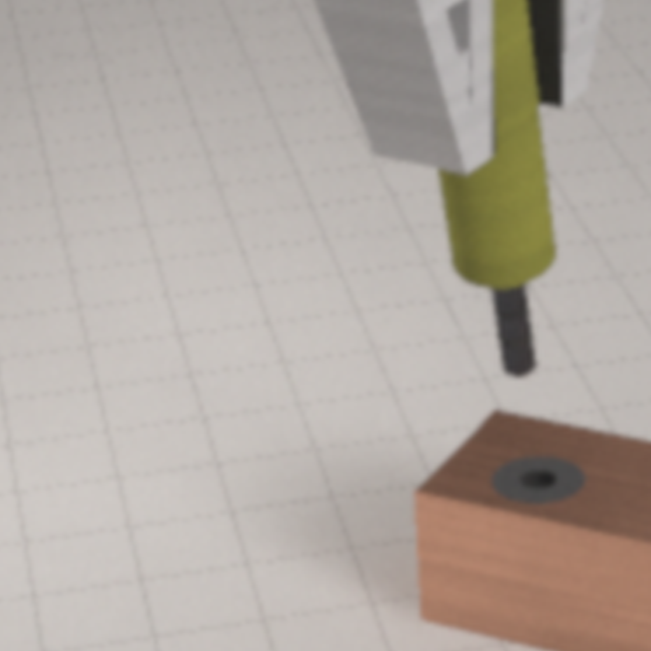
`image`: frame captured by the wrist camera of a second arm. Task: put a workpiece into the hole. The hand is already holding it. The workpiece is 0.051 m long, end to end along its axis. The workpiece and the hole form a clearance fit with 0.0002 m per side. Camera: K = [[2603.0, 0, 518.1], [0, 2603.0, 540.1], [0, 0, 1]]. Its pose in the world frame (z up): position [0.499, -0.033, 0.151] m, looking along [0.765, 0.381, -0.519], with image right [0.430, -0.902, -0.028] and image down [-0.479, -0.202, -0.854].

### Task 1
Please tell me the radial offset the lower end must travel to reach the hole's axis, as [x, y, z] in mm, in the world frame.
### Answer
[2.0, -0.7, 0.0]
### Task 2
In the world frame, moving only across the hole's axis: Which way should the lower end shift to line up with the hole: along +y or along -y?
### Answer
-y
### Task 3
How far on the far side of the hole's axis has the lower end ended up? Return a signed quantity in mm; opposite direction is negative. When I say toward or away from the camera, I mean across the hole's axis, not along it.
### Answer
-1.5
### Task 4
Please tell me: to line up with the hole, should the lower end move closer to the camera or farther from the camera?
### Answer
farther
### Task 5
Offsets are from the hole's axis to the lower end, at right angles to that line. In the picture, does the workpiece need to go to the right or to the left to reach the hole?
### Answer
It needs to go to the right.
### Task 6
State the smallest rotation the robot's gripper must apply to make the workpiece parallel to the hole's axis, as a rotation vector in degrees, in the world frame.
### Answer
[0, 12, 0]
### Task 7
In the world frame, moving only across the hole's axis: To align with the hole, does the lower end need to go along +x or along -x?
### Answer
+x
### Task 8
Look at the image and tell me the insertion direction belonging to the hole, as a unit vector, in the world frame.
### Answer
[0.00, 0.00, -1.00]
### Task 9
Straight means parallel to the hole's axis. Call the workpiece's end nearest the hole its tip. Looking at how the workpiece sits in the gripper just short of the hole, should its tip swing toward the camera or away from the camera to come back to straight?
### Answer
Its tip should swing 11° toward the camera.
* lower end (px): x=520, y=370
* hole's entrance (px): x=538, y=479
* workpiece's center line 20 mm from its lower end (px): x=497, y=205
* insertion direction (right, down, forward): [0.03, 0.85, 0.52]
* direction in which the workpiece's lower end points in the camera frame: [0.11, 0.74, 0.66]
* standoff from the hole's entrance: 13.6 mm
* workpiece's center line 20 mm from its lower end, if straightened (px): x=514, y=185
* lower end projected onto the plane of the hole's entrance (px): x=523, y=487
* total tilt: 12°
